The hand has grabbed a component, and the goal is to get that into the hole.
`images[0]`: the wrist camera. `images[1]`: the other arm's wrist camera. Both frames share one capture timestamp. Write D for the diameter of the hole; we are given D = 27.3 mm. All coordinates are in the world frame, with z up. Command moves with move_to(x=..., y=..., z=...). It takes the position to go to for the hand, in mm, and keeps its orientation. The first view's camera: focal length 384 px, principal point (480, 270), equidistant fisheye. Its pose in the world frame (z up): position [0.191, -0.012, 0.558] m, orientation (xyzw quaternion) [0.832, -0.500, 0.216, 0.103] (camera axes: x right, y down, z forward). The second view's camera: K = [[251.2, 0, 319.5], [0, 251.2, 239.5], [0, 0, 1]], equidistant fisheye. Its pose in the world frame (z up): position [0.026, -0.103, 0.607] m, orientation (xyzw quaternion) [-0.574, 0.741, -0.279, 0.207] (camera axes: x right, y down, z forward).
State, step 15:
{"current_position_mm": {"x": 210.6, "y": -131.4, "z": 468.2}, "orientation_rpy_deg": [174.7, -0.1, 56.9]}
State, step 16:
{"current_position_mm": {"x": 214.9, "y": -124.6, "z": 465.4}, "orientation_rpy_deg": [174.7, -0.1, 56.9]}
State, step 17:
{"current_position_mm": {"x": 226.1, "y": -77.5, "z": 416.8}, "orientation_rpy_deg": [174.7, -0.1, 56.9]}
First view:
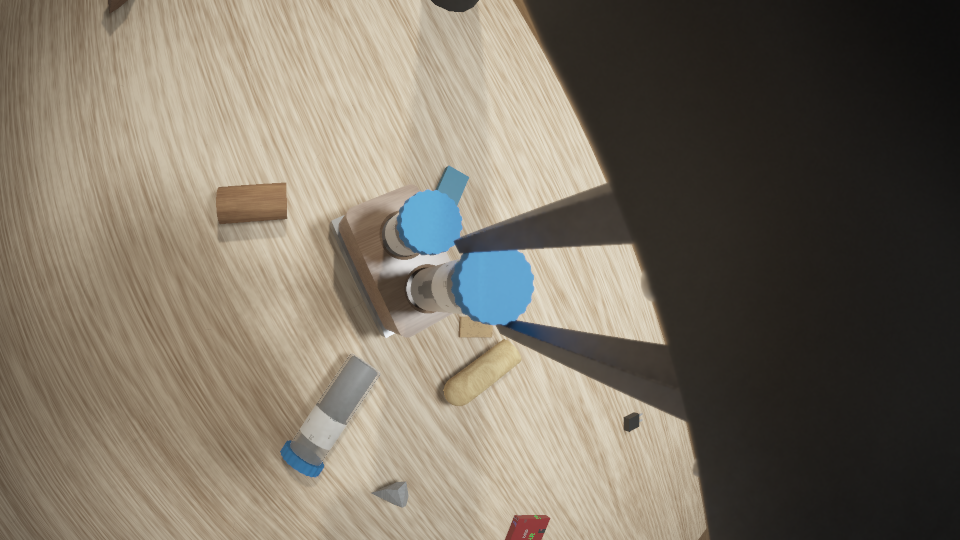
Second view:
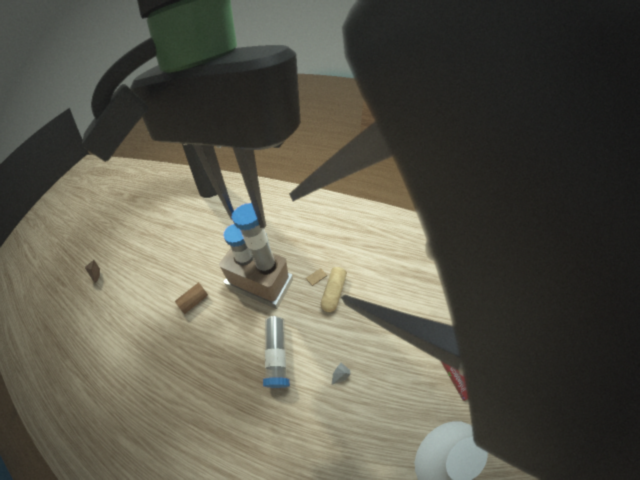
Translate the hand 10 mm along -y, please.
move_to(x=226.1, y=-87.5, z=416.8)
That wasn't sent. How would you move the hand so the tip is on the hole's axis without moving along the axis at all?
move_to(x=226.9, y=-78.1, z=416.8)
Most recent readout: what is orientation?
[174.7, -0.1, 56.9]
